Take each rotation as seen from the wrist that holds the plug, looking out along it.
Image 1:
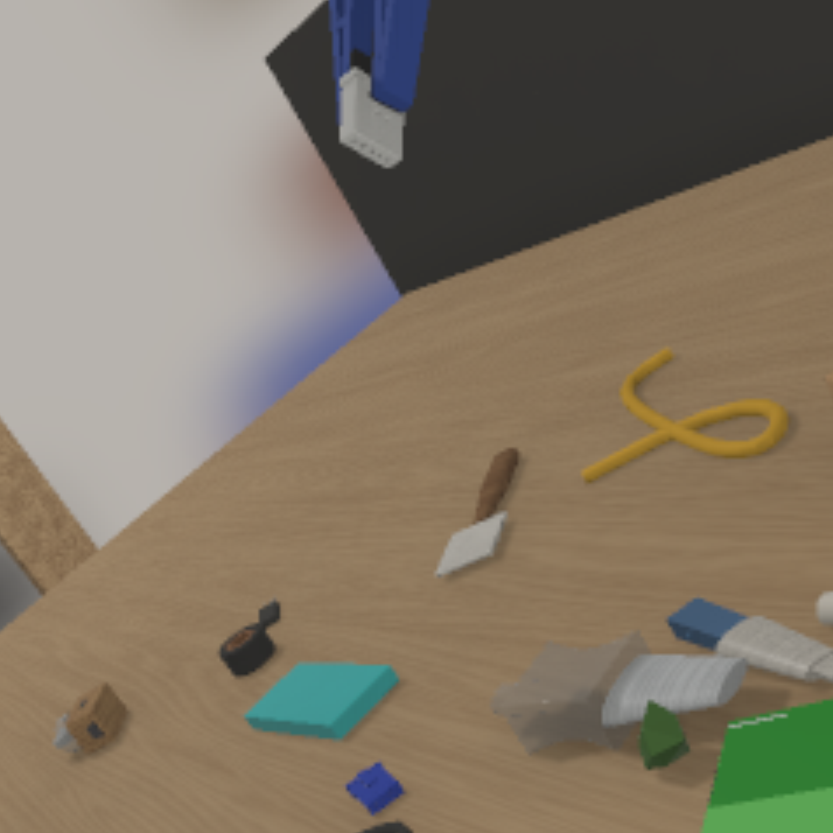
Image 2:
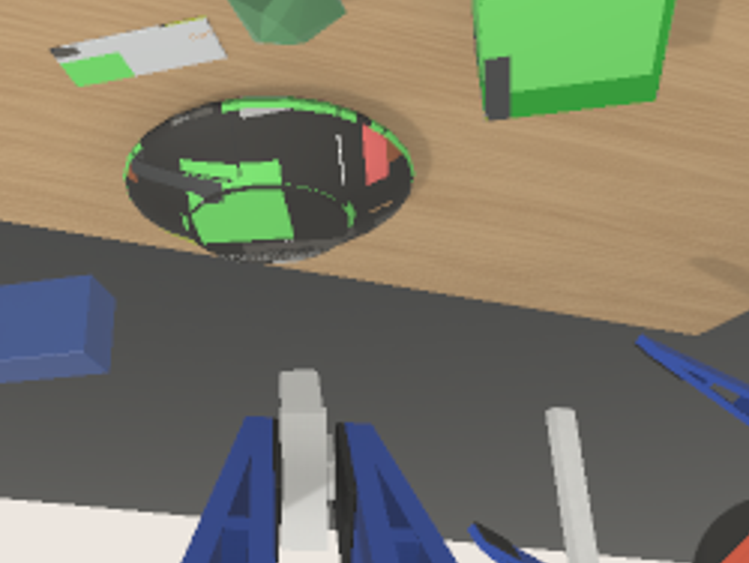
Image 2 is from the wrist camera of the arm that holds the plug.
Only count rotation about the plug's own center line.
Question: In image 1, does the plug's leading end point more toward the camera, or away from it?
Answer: toward

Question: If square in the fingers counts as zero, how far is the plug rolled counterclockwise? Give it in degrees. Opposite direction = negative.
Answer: 4
